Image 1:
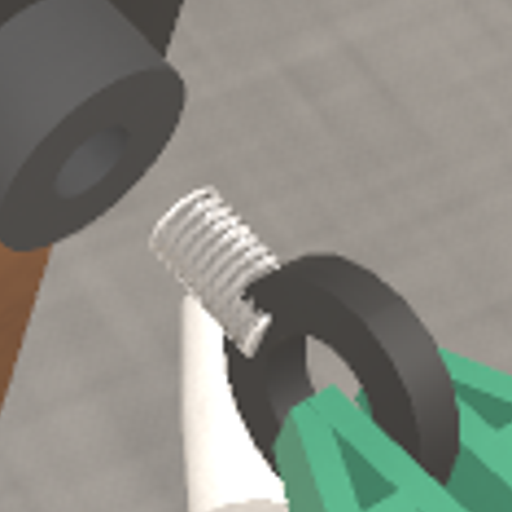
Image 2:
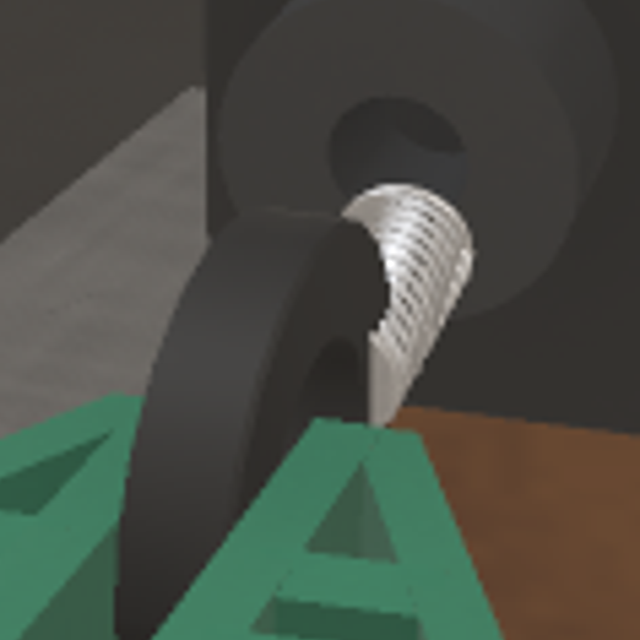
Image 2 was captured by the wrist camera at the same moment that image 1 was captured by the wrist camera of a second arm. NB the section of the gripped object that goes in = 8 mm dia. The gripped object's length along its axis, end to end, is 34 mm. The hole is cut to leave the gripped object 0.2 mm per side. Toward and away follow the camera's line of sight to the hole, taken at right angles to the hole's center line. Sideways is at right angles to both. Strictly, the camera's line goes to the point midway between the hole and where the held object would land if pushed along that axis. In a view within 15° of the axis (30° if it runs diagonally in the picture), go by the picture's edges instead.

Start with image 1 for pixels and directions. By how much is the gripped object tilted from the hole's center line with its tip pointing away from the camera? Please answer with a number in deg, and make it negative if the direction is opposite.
-1
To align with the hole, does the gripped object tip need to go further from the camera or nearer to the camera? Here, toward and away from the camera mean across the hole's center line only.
nearer
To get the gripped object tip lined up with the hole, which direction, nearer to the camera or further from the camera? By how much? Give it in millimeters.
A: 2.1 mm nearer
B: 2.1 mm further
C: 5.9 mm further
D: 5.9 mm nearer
A
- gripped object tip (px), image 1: [181, 217]
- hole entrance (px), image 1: [91, 162]
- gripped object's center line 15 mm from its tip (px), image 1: [286, 334]
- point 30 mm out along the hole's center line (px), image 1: [302, 393]
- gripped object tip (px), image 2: [406, 244]
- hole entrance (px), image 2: [397, 161]
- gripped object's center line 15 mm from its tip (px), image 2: [318, 388]
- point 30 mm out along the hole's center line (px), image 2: [211, 436]
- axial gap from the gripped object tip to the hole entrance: 9.3 mm
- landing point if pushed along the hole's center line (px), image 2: [452, 171]
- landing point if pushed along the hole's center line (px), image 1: [118, 149]
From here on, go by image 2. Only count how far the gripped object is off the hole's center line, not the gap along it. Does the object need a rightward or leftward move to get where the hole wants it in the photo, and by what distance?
Leftward, 3.0 mm
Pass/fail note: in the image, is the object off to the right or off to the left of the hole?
Off to the right
